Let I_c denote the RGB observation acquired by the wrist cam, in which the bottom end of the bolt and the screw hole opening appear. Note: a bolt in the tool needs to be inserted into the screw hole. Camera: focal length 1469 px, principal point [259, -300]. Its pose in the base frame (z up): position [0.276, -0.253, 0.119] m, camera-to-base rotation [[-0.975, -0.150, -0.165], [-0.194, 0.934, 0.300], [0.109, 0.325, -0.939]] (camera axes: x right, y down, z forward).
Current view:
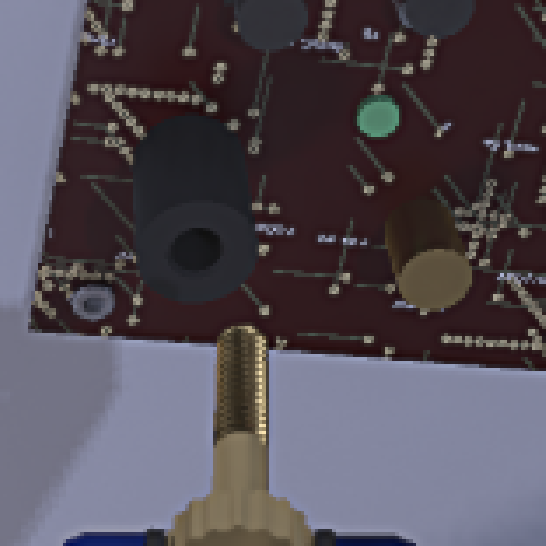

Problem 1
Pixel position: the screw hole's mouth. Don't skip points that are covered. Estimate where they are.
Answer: [197, 252]

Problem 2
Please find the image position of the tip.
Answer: [242, 344]

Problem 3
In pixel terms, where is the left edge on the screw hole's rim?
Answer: [171, 256]

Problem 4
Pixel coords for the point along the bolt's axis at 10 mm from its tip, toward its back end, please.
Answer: [241, 457]

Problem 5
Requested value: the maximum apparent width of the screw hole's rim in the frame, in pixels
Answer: 52

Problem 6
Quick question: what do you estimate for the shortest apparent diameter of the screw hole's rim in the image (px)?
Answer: 42

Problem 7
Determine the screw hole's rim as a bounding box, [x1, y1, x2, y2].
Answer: [171, 231, 223, 274]

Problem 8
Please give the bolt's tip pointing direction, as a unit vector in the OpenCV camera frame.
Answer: [0.00, -0.37, 0.93]

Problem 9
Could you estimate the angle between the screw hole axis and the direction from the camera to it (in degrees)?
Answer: 39.8

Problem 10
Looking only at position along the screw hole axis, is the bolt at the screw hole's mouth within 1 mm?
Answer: No

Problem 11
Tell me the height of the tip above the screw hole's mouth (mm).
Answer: 15

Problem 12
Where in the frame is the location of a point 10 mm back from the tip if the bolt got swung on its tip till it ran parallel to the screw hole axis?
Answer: [256, 451]

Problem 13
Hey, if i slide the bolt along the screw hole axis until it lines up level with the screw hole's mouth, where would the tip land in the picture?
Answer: [225, 212]

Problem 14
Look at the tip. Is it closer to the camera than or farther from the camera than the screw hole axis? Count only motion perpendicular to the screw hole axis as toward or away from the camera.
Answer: Closer

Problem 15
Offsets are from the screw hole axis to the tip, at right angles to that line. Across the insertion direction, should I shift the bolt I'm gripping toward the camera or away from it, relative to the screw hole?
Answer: I should shift it away from the camera.

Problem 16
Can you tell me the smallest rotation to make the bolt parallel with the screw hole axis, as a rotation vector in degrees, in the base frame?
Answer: [4, -6, 0]

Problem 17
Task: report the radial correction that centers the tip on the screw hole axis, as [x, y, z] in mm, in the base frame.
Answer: [1.6, 4.3, 0.0]

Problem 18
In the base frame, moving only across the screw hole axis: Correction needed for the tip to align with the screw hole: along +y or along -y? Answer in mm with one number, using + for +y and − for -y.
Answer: 4

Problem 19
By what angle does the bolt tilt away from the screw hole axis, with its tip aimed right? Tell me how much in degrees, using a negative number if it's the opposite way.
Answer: 6.4
